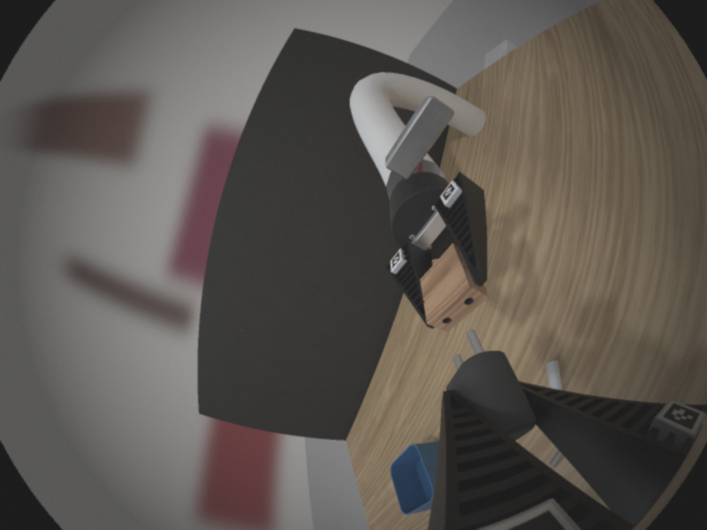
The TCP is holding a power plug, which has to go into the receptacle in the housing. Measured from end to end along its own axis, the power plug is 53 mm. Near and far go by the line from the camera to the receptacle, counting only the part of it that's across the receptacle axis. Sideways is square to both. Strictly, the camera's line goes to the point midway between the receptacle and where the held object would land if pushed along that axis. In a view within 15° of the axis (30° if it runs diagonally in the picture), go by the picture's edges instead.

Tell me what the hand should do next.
Swing the power plug's rear end 9° left, pivoting on its tip. Twist it 24° clockwise, as seen from its rear end. Move the power plug 1.4 mm right and 5.1 mm away from the camera. Then guide it straight in.
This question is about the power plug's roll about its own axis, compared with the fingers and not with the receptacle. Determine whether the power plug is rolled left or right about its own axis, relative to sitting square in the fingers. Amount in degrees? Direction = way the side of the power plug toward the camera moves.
2° right
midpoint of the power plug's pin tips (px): (463,344)
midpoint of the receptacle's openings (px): (457,311)
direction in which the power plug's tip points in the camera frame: [-0.04, -0.53, 0.85]
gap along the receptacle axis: 25.8 mm
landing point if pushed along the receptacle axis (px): (453,306)
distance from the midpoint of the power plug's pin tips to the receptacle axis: 5.3 mm
